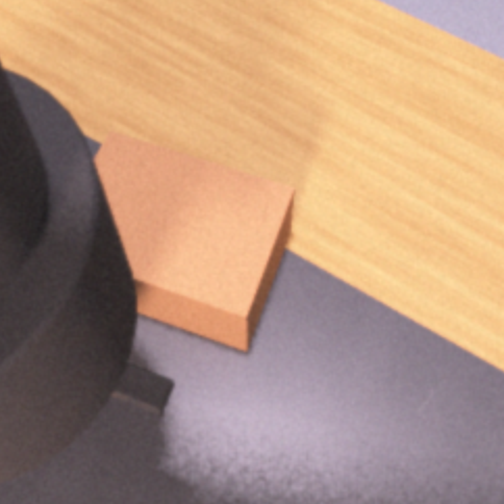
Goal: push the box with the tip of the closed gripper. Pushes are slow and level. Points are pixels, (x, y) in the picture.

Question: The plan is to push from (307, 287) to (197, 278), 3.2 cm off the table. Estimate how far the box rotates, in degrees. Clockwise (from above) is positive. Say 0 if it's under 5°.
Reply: 16
